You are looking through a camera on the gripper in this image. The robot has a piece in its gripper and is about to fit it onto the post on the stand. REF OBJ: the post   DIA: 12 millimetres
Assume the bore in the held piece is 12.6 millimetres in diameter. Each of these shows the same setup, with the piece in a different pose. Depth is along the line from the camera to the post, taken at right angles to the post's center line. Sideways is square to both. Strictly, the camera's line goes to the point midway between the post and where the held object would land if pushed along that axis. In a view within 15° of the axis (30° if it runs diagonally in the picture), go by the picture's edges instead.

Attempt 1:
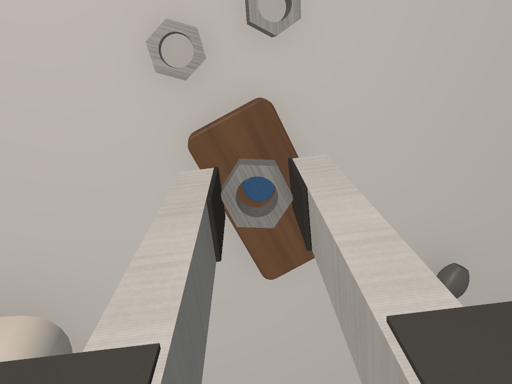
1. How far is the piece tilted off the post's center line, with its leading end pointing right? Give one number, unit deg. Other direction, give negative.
4
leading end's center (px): (255, 188)

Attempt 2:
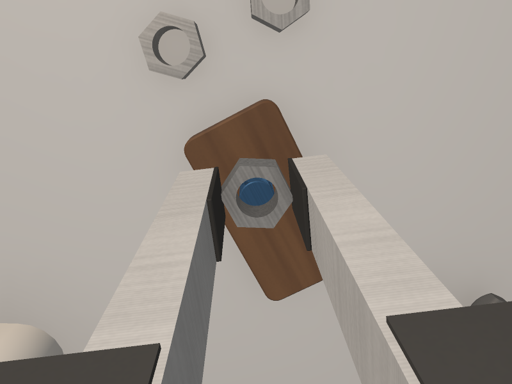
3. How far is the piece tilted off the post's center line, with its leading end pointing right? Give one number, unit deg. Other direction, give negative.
0
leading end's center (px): (255, 187)
